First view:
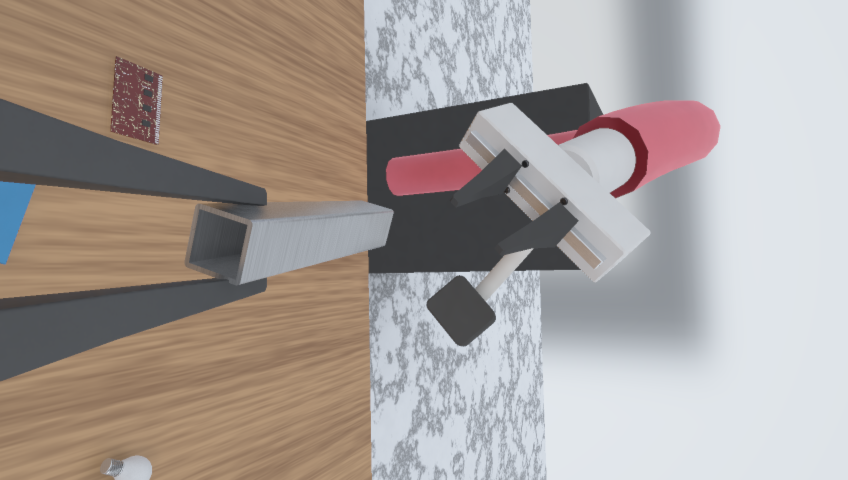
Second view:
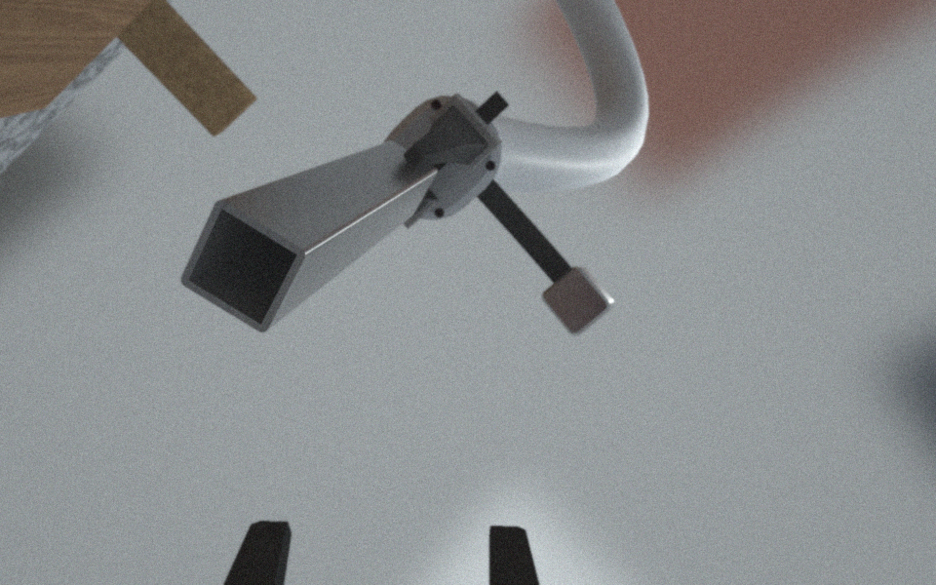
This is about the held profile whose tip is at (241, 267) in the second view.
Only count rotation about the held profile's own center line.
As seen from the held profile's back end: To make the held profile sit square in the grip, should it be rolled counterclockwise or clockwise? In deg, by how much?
17° counterclockwise

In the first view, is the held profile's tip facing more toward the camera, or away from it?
Away
